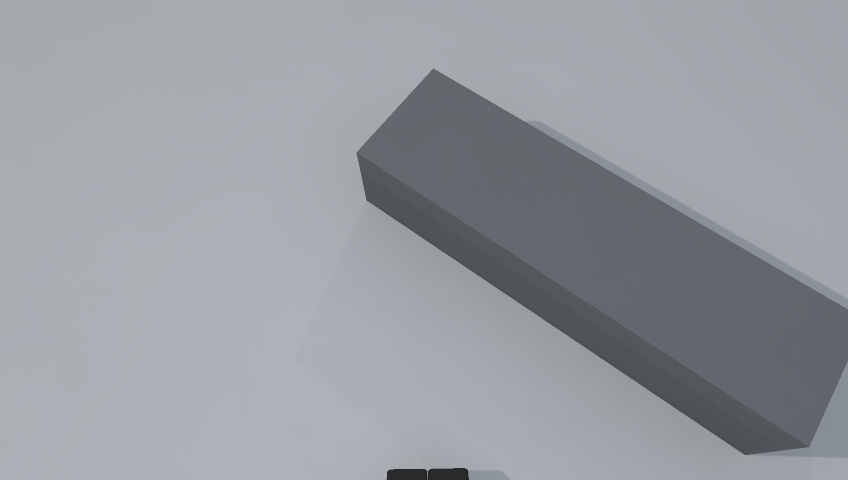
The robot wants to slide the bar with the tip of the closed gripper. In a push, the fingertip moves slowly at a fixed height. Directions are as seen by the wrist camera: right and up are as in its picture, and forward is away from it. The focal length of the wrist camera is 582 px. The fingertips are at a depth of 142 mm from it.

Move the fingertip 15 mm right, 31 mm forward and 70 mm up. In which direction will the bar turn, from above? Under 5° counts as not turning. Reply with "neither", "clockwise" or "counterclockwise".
clockwise
